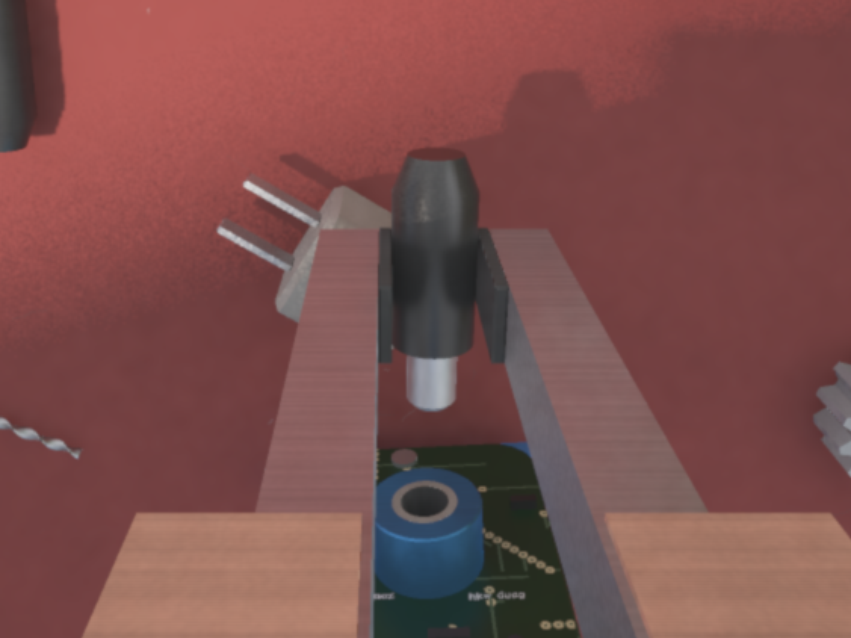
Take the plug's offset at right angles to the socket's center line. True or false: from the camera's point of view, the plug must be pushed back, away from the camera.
False
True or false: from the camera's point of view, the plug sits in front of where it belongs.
False
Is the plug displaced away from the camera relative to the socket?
Yes
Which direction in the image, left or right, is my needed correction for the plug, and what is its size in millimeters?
Left, 2.5 mm
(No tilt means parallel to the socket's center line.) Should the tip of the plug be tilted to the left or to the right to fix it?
The tip should be tilted to the right.
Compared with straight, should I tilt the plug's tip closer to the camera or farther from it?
Farther from the camera.
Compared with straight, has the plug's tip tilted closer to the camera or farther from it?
Closer to the camera.
